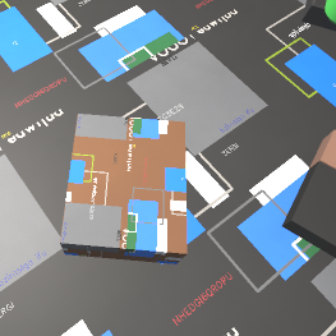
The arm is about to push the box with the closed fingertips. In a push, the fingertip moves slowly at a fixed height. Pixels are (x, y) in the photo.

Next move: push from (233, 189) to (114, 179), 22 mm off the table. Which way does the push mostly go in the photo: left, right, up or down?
left

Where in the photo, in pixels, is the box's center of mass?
(125, 187)

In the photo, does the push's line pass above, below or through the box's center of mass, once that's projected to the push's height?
Through it

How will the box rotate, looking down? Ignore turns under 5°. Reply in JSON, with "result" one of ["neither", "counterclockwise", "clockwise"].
{"result": "neither"}
